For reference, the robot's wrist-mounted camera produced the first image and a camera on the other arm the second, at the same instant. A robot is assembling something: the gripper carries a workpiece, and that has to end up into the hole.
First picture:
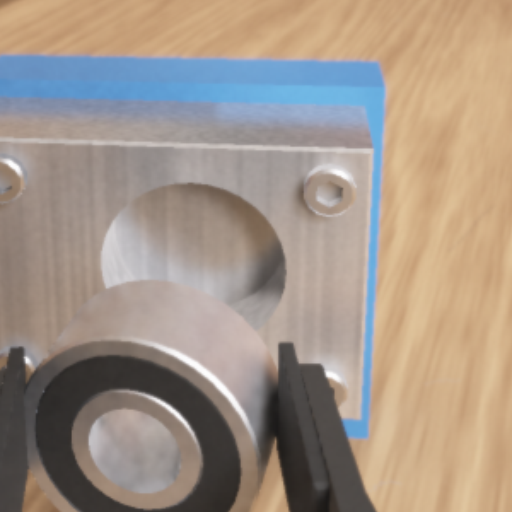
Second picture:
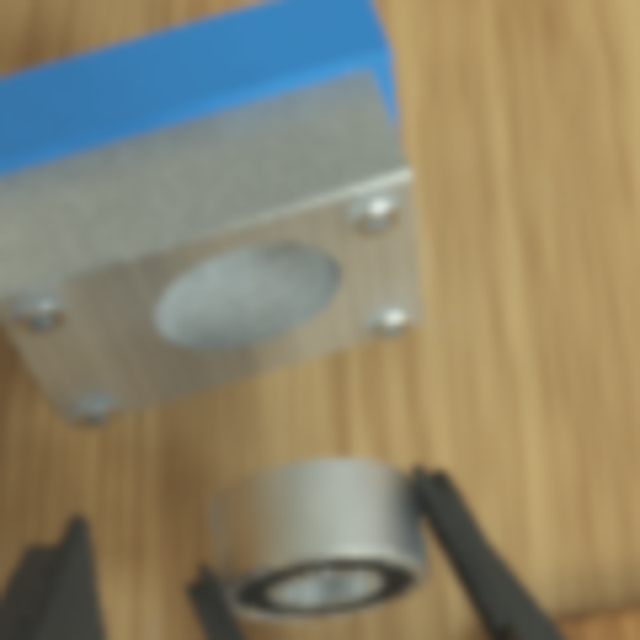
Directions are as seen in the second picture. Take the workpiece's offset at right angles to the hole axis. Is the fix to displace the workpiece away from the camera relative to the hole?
Yes
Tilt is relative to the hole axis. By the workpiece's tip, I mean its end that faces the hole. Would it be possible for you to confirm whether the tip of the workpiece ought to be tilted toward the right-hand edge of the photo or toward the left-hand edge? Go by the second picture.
It ought to be tilted toward the left-hand edge.
